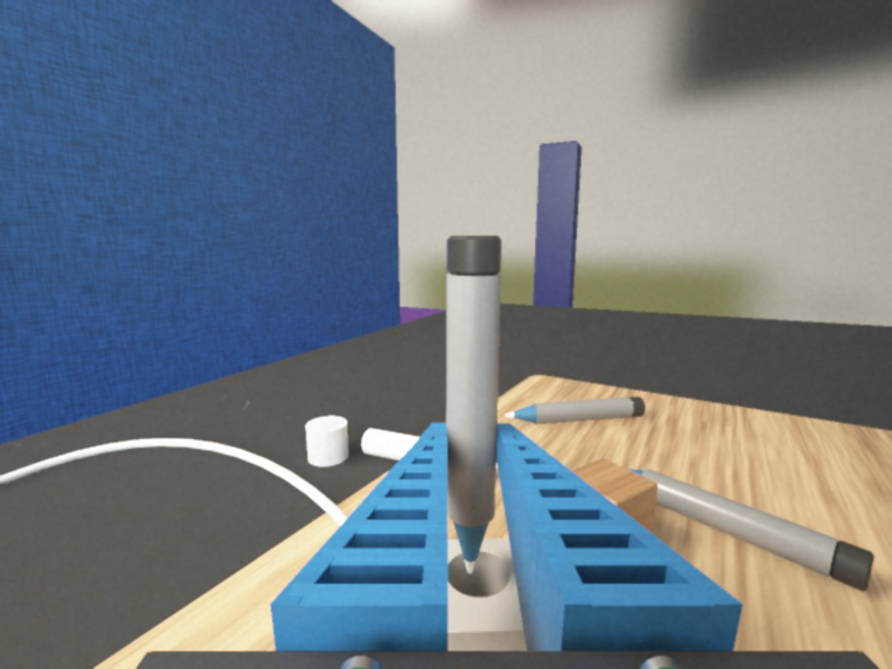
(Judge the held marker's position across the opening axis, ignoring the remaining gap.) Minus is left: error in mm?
-2.3 mm
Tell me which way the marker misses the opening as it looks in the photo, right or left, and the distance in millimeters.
Left, 2.3 millimeters
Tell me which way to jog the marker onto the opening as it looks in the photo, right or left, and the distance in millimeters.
Right, 2.3 millimeters
